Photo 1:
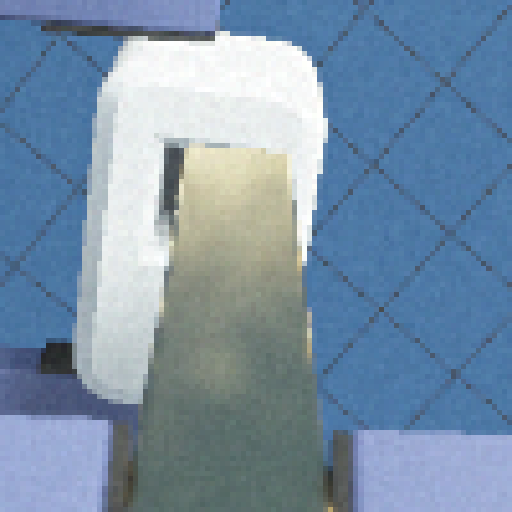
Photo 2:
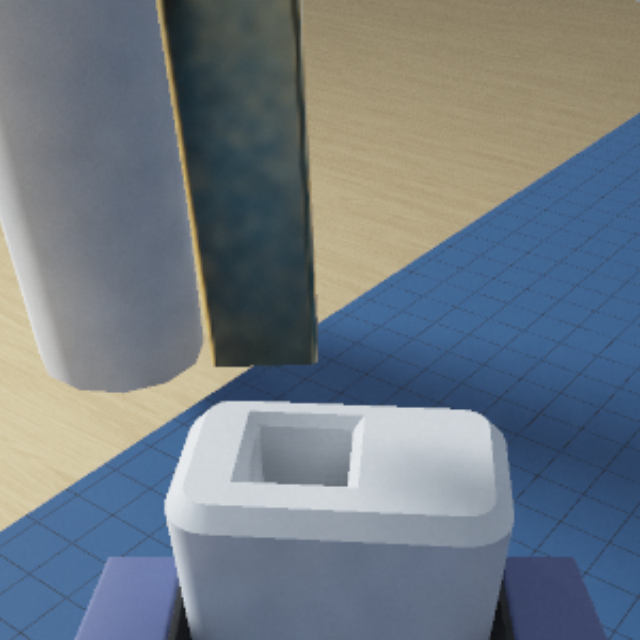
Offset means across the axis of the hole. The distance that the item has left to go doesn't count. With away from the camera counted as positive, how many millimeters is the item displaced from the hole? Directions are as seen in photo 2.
2.9 mm
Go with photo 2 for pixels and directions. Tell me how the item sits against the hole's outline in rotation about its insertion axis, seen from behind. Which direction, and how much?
Counterclockwise, 5 degrees
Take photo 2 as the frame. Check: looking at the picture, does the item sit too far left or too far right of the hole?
Too far left
